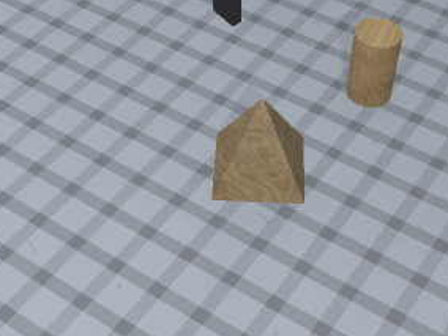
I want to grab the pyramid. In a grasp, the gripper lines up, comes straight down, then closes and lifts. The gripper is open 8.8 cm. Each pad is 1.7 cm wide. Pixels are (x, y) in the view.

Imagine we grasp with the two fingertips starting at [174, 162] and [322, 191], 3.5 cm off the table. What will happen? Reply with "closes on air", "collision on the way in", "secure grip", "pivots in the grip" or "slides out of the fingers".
closes on air
